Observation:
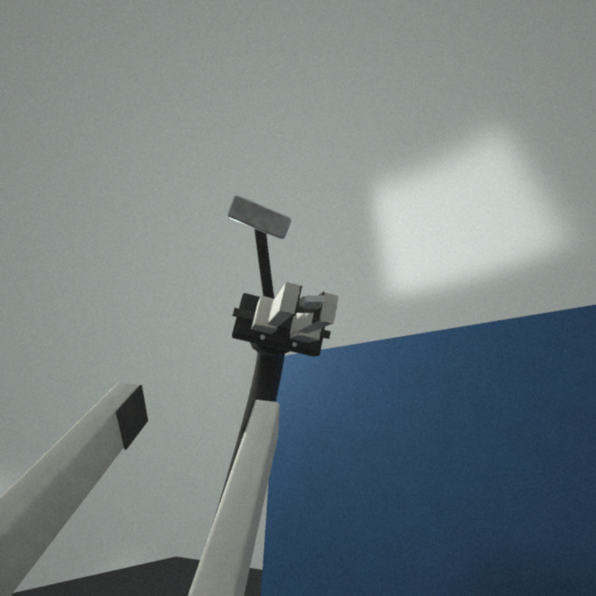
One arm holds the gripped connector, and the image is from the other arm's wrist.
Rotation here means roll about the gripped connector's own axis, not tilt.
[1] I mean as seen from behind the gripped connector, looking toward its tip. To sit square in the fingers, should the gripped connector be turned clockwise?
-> no
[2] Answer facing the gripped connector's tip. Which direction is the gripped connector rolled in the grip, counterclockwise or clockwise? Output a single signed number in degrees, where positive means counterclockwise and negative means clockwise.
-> +13
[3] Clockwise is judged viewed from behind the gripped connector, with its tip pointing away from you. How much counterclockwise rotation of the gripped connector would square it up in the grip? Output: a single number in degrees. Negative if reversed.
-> +13
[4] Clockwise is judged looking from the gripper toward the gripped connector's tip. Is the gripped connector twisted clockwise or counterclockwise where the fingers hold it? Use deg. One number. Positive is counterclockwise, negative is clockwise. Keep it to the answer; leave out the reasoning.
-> -13
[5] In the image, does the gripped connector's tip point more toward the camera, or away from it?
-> toward
